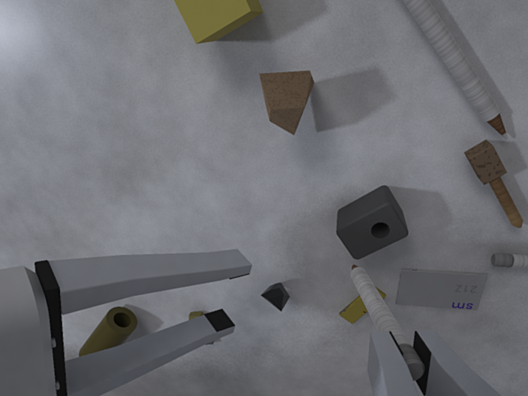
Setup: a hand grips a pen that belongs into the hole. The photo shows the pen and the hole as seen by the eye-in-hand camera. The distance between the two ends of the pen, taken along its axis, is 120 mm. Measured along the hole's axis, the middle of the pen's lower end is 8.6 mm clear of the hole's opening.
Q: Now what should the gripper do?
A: Tilt the pen's rear end 11 deg to the left and 11 deg away from the viewer, pivoting on its leading end. Move the pen 19.7 mm to the right and 19.6 mm toward the viewer. Then guide it straight in.
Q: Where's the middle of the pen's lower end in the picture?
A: (352,264)
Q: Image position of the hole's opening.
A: (380,230)
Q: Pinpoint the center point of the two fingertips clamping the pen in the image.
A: (400,351)
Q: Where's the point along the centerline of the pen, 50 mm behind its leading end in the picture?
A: (369,295)
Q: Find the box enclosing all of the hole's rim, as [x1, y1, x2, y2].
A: [371, 222, 389, 238]
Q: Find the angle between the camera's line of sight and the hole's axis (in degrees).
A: 28 deg
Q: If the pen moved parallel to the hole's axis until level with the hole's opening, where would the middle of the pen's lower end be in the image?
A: (352,257)
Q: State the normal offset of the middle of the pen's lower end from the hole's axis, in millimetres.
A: 27.8 mm
